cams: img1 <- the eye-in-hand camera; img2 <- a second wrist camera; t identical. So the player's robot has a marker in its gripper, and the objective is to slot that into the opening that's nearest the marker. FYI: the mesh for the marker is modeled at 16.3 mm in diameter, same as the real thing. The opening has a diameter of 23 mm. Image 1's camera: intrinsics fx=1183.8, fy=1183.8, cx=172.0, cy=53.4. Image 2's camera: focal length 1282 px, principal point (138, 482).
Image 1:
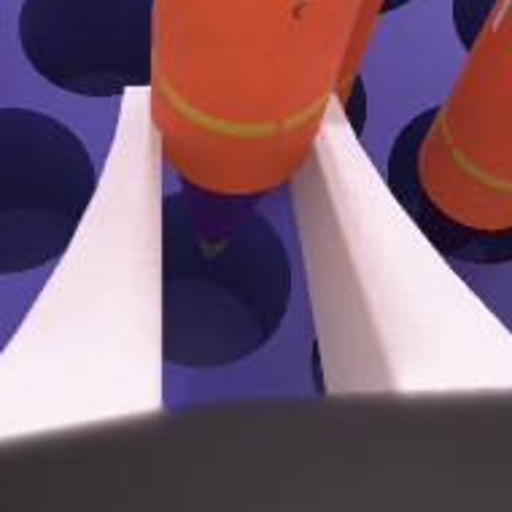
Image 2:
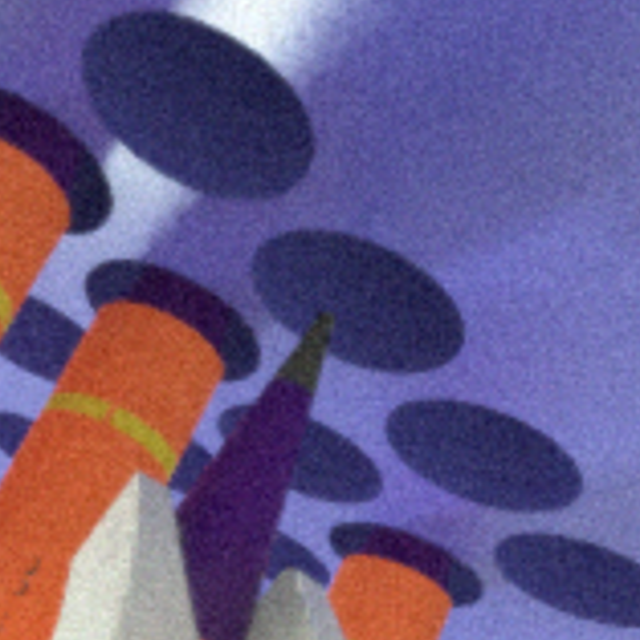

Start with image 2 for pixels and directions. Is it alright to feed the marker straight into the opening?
Yes. It's lined up and straight, so push it straight in.
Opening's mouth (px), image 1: (199, 275)
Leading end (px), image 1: (210, 252)
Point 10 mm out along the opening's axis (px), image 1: (204, 248)
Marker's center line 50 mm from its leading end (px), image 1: (243, 60)
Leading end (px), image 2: (327, 316)
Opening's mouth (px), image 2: (354, 305)
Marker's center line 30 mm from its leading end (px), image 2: (207, 564)
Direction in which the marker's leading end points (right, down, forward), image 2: [0.43, -0.83, 0.35]
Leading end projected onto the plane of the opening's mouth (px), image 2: (332, 307)
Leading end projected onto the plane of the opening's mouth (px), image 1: (209, 255)
